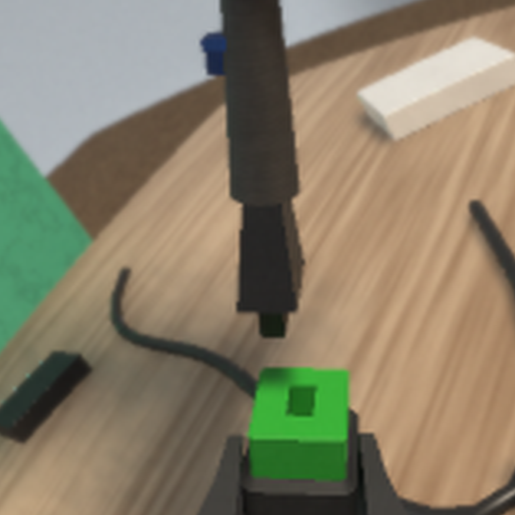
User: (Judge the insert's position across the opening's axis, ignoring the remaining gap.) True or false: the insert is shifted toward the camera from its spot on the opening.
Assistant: False
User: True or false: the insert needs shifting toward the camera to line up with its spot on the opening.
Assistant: True
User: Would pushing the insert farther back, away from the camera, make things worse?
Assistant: Yes
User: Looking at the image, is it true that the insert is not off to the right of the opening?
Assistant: Yes
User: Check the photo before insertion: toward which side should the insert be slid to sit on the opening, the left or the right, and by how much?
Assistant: The right, 3 mm
